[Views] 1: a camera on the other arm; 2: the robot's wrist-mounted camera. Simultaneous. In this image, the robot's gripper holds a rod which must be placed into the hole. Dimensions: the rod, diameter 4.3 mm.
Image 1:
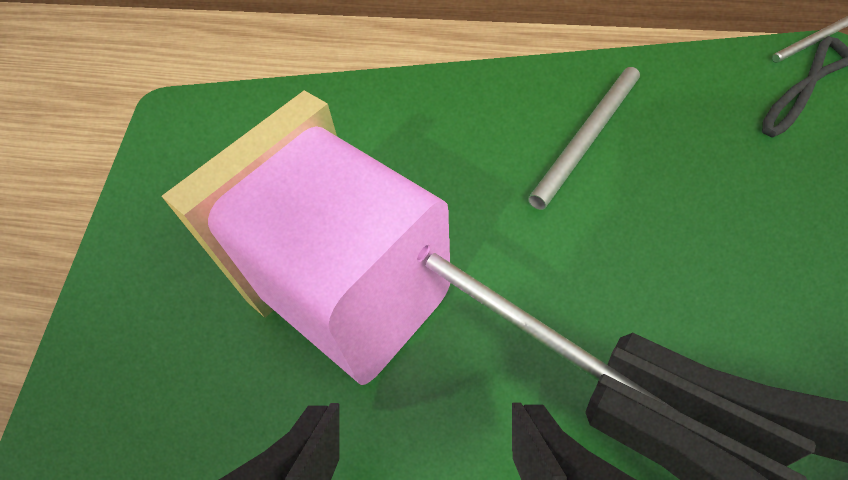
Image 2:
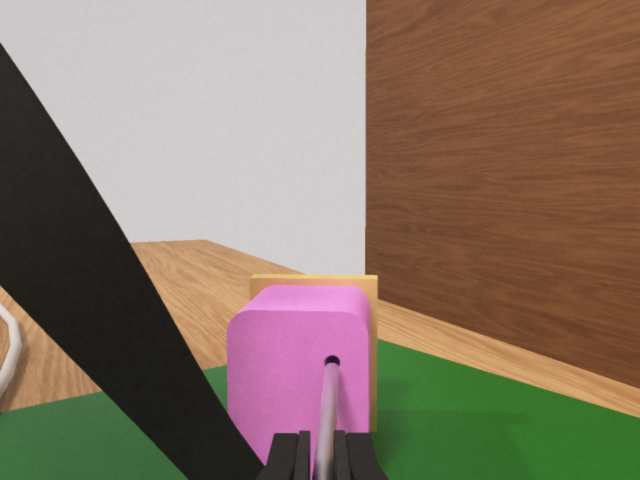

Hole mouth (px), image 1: (423, 253)
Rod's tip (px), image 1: (429, 258)
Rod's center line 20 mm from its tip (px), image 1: (493, 300)
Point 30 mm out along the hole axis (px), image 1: (520, 318)
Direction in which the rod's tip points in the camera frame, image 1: [-0.80, -0.52, 0.31]
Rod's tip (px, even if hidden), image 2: (332, 369)
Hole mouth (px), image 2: (332, 363)
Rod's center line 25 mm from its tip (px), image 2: (328, 407)
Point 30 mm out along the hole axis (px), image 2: (322, 401)
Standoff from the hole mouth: 0.0017 m
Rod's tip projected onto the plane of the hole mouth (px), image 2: (332, 367)
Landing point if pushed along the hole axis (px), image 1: (424, 255)
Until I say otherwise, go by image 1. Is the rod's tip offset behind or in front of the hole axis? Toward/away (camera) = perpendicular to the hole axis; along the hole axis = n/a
Behind
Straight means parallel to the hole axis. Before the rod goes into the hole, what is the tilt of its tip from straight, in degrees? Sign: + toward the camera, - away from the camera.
+5°
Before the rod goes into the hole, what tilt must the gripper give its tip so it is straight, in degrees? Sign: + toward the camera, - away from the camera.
-5°
